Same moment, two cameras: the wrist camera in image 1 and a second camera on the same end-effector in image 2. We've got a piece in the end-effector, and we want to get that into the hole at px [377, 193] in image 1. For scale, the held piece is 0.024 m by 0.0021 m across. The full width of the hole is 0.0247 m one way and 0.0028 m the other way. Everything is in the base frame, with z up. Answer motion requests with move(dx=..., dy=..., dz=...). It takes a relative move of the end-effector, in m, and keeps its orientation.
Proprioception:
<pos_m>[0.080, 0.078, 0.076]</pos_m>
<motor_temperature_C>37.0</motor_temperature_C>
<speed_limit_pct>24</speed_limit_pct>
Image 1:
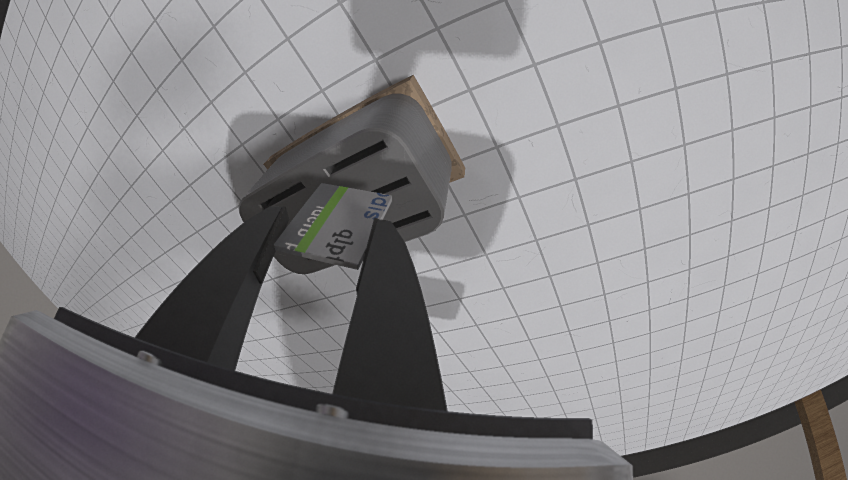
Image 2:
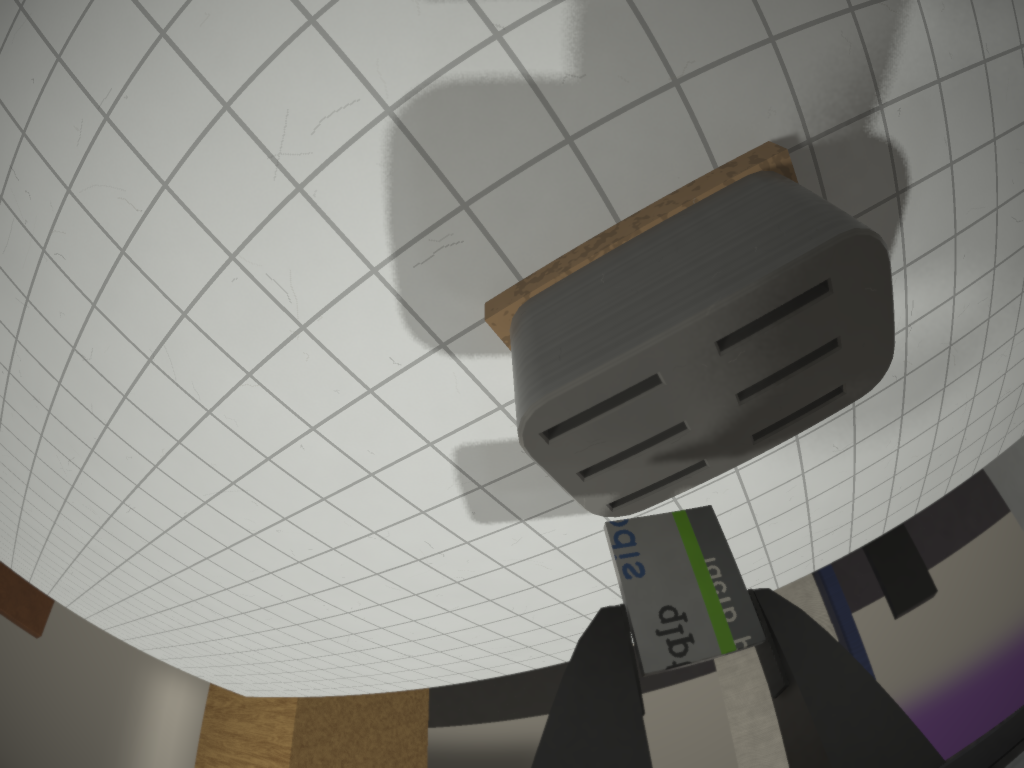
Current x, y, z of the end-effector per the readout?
[0.080, 0.078, 0.076]
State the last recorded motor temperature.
37.0 C
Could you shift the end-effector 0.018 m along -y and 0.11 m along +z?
move(dx=0.000, dy=-0.018, dz=0.110)
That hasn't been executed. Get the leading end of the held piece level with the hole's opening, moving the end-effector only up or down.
move(dx=0.000, dy=0.000, dz=-0.011)
